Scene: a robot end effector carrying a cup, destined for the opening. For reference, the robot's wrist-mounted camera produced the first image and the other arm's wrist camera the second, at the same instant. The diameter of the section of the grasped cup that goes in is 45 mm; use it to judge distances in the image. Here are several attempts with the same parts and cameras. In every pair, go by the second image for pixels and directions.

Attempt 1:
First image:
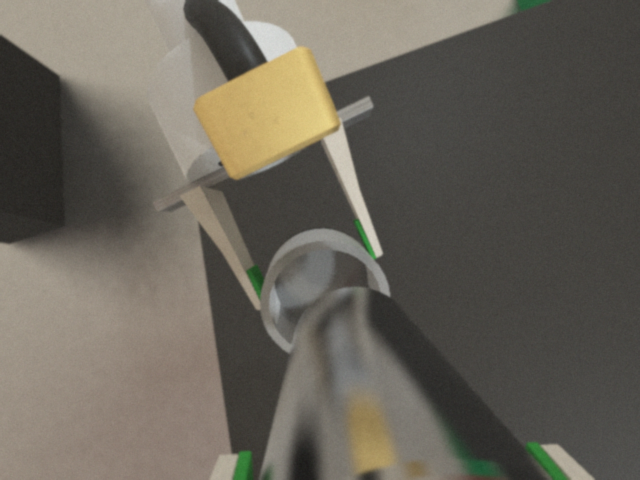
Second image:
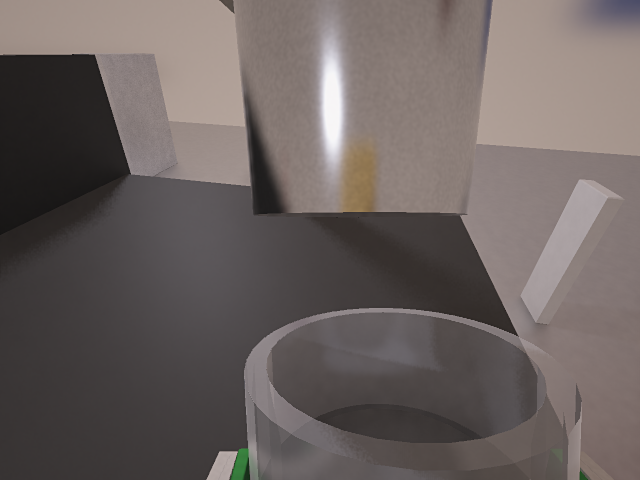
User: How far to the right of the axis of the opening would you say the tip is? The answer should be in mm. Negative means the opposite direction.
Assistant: -7
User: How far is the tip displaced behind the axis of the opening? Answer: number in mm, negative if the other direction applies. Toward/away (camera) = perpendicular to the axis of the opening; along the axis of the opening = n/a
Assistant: 5
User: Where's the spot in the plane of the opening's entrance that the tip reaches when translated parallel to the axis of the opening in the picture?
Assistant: (359, 340)
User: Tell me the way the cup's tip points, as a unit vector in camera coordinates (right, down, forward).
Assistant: [0.00, 1.00, 0.06]
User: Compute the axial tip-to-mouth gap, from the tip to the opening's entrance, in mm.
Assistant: 29 mm

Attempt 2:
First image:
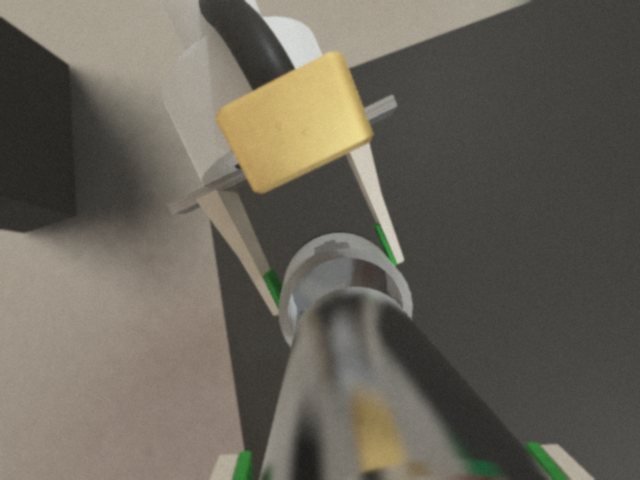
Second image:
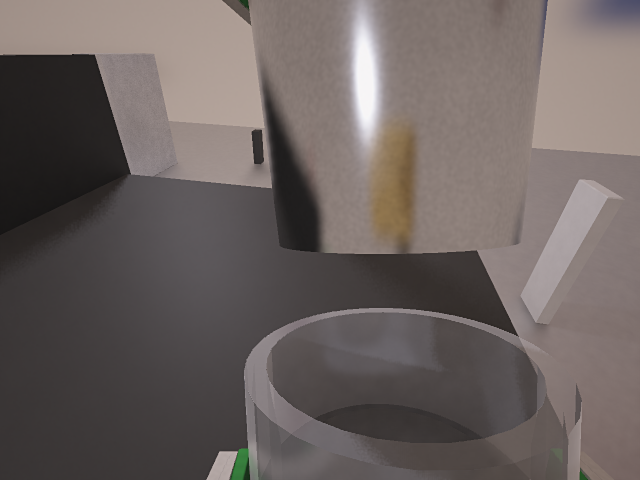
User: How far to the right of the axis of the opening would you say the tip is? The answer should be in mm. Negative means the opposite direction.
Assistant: 0
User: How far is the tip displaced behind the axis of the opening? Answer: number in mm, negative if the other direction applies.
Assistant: 0
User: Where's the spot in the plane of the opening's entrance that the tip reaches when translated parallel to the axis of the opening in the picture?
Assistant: (392, 351)
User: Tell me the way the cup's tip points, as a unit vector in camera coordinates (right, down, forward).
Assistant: [0.04, 1.00, 0.08]
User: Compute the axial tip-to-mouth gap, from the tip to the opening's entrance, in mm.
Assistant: 24 mm

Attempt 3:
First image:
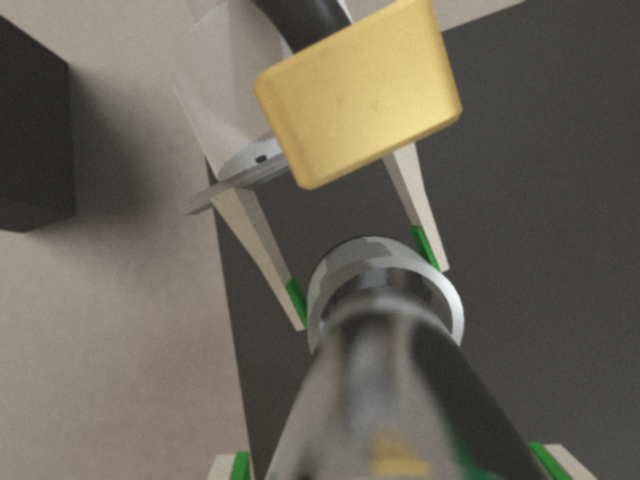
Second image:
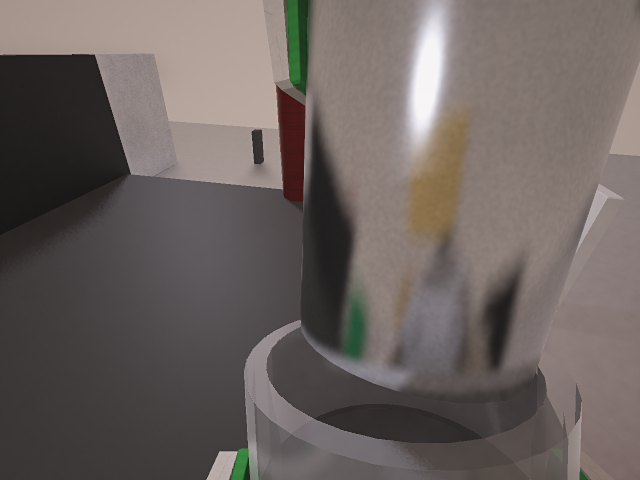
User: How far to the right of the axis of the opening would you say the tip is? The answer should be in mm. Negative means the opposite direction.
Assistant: 3
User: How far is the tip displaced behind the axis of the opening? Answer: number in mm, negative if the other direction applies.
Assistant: 2
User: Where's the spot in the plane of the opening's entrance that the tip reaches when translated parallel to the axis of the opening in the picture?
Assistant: (406, 349)
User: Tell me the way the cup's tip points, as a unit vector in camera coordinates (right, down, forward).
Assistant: [-0.11, 0.98, 0.13]
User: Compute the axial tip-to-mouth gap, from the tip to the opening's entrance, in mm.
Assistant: 4 mm

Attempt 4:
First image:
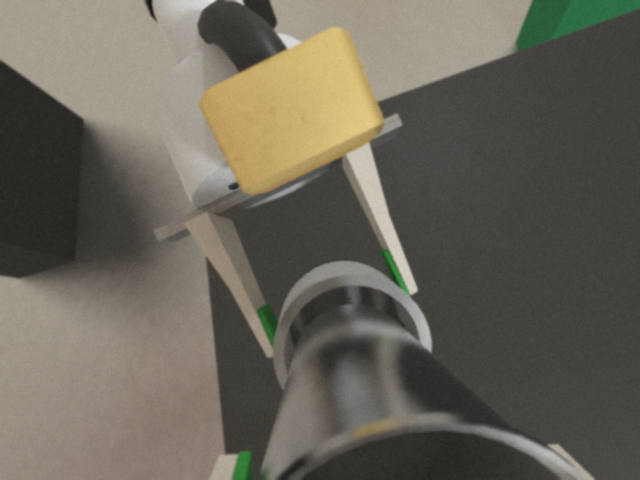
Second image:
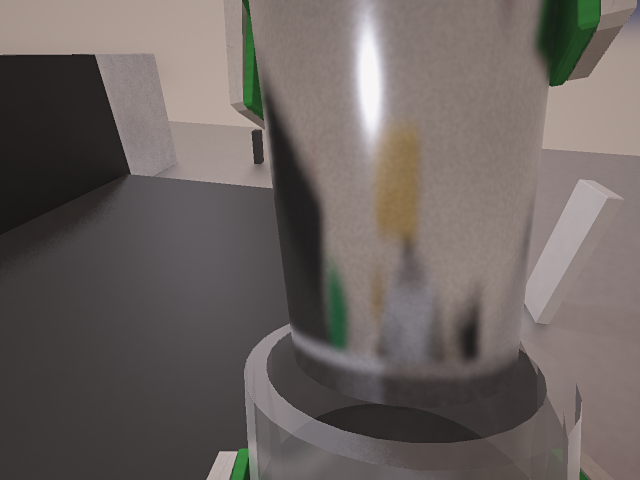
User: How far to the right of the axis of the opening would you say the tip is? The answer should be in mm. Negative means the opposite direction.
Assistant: 1
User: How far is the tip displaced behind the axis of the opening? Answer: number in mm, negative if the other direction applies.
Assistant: 3
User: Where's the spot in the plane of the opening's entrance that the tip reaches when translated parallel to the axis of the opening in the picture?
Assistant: (395, 344)
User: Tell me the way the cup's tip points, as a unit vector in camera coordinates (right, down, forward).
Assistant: [0.04, 1.00, 0.08]
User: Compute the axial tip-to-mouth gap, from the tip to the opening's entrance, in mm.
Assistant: 0 mm
